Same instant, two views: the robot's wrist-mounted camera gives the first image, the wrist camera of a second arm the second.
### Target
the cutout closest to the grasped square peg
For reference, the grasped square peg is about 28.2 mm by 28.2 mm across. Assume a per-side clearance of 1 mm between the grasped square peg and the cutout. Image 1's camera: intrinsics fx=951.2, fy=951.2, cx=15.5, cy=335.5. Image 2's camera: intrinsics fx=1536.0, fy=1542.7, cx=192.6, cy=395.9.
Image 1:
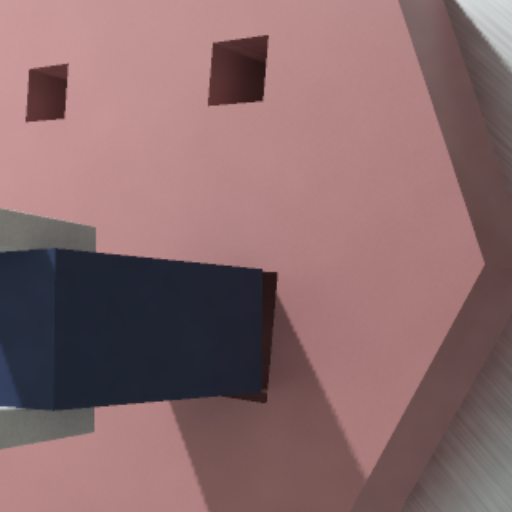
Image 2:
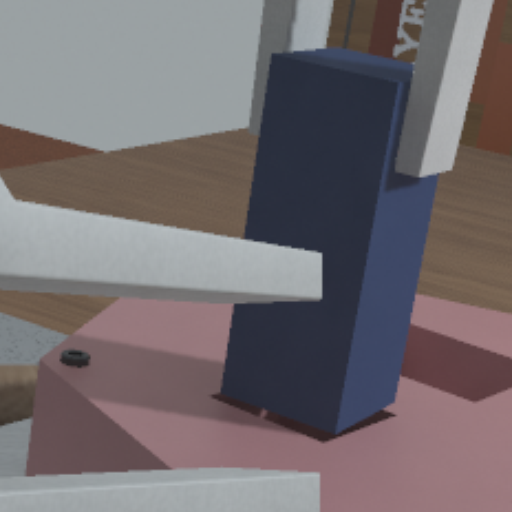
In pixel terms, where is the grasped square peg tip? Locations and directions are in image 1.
(208, 330)

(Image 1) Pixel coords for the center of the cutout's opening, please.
(215, 332)

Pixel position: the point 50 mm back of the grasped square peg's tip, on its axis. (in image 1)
(74, 329)

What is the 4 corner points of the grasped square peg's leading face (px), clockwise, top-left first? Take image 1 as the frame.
(159, 273), (262, 269), (261, 392), (159, 386)

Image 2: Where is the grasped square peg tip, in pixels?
(308, 398)

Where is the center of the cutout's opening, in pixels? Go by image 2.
(303, 405)

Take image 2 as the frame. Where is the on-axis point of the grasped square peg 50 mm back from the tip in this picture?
(347, 172)

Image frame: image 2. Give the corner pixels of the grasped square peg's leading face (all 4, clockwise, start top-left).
(220, 393), (284, 365), (394, 402), (335, 434)

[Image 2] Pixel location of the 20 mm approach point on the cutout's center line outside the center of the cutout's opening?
(319, 318)

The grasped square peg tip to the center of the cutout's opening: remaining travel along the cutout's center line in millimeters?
2 mm

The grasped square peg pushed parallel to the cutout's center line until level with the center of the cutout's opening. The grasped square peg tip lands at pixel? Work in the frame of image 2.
(307, 405)

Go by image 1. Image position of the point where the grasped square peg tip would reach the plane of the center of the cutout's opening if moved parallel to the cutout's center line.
(212, 330)

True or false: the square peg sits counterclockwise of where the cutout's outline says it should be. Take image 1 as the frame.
True.

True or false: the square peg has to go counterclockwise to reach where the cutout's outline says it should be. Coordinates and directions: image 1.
False.

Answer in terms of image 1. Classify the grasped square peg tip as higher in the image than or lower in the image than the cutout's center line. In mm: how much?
0 mm

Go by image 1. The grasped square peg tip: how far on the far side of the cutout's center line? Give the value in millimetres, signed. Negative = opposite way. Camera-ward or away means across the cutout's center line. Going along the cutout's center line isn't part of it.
1

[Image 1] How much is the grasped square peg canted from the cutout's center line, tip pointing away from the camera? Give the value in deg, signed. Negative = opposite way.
1

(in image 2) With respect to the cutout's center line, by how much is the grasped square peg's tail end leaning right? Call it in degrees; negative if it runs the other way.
-1
